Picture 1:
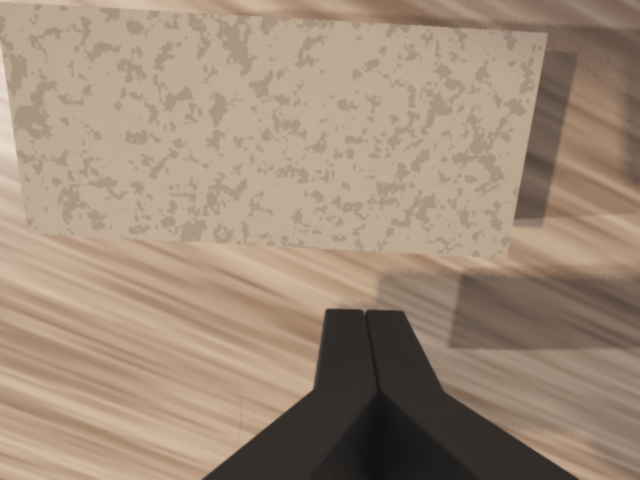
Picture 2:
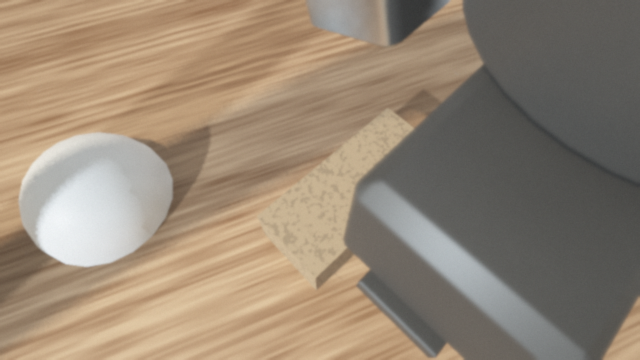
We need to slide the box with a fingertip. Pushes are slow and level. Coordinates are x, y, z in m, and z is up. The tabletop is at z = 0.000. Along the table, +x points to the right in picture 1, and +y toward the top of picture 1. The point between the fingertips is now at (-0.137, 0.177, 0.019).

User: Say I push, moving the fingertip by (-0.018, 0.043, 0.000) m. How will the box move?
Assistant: It slides along with almost no turn.

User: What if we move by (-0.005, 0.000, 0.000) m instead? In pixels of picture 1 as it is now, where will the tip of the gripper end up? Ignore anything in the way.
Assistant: (338, 355)

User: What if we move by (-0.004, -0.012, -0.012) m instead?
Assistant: (339, 371)

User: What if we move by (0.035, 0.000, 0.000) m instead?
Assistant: (524, 355)

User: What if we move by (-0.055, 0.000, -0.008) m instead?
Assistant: (122, 336)
